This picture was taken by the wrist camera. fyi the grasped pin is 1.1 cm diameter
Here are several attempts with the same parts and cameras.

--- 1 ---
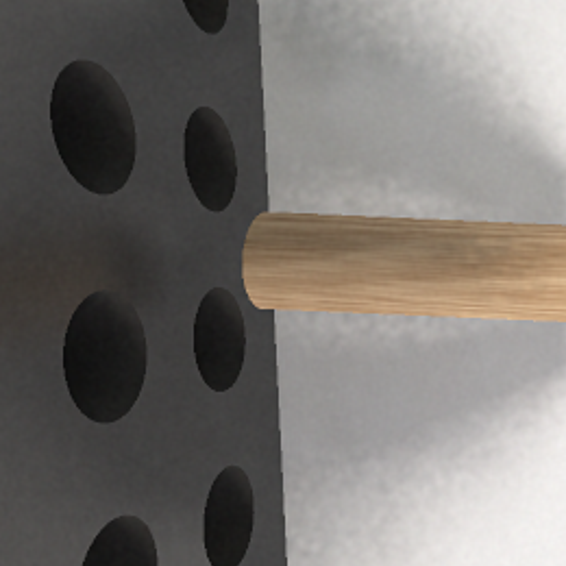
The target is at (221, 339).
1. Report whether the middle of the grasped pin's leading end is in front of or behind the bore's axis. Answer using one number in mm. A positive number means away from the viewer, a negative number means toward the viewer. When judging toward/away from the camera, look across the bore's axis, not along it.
-3.9

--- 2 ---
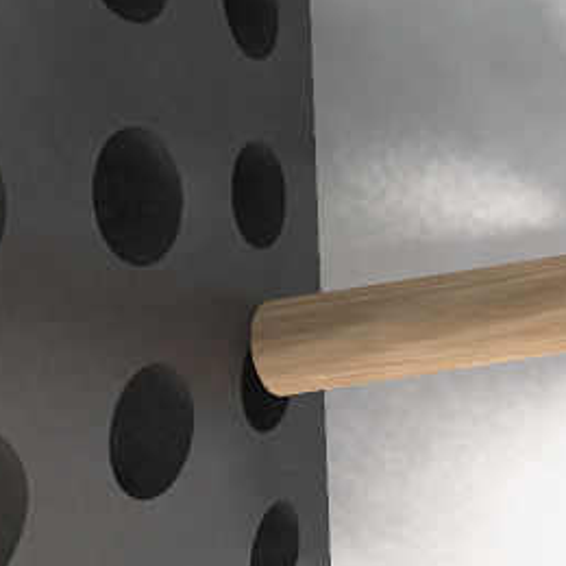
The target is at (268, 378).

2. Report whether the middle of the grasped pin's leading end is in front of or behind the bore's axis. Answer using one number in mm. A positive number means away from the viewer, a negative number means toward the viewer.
-0.5

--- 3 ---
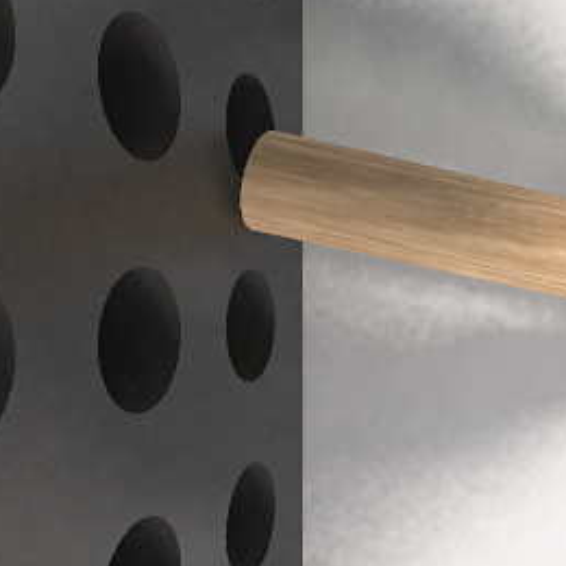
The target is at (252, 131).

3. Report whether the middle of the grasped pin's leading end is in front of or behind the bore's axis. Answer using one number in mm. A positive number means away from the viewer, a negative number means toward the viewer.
-0.8

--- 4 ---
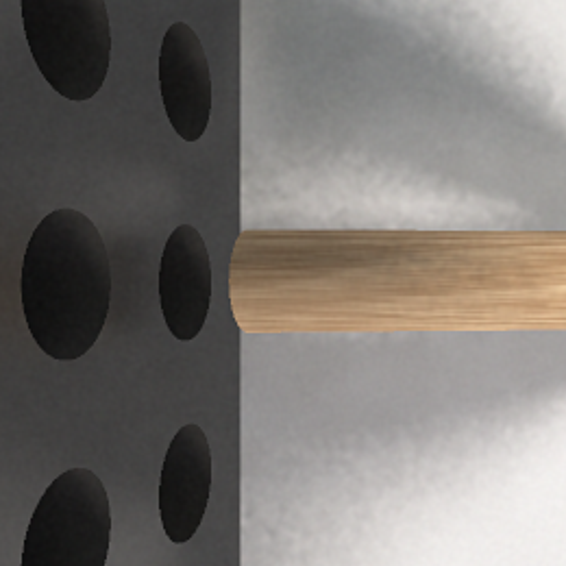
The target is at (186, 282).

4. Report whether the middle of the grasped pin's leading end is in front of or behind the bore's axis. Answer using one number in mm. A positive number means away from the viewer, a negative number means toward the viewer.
0.1

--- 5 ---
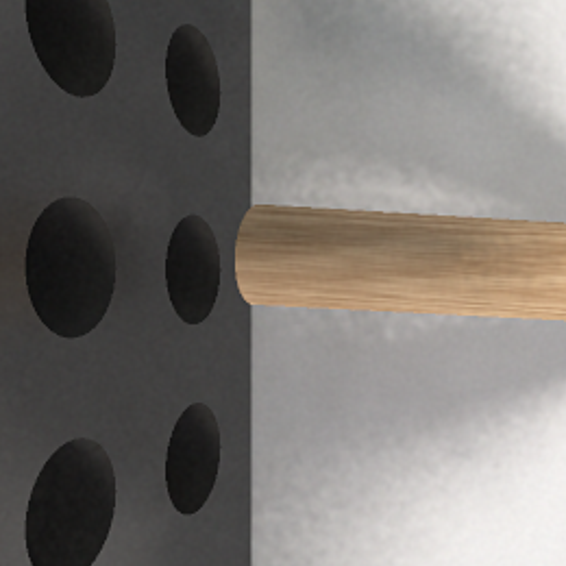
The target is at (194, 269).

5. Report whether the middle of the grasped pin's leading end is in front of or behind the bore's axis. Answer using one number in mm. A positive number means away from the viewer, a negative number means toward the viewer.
-2.5

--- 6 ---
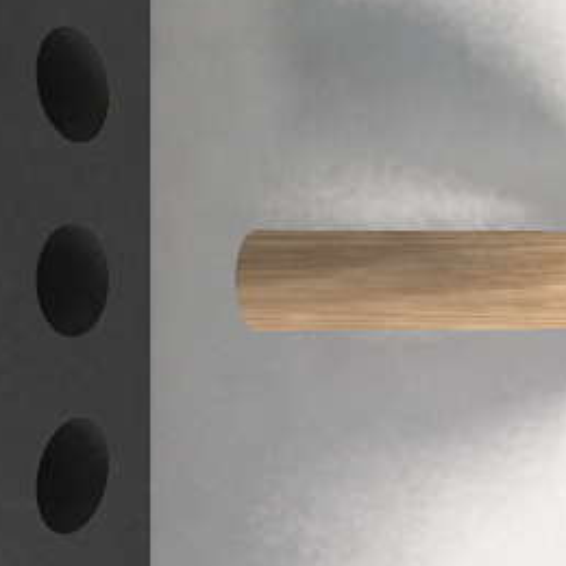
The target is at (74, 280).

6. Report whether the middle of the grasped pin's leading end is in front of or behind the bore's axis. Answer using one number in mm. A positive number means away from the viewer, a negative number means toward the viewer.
0.0

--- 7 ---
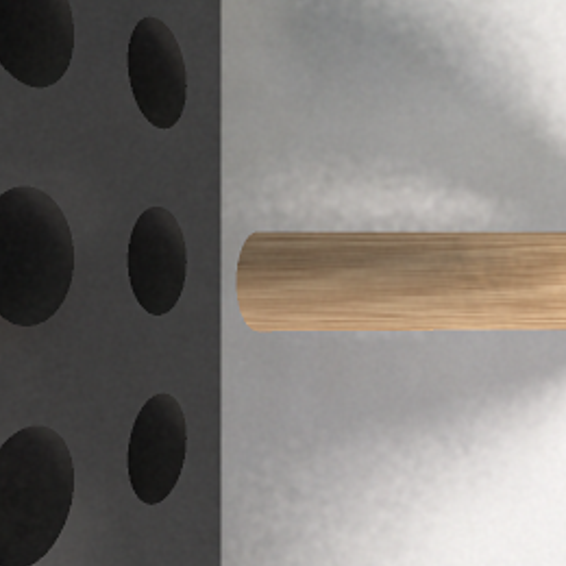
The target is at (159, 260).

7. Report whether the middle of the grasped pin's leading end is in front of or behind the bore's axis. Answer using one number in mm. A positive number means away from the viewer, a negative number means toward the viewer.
-2.7

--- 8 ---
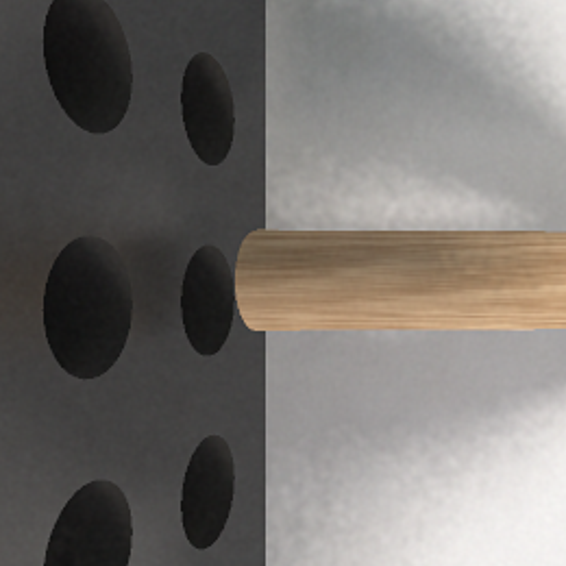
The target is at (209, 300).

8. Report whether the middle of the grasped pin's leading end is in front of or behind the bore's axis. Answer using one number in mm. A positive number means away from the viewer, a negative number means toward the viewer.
-1.0
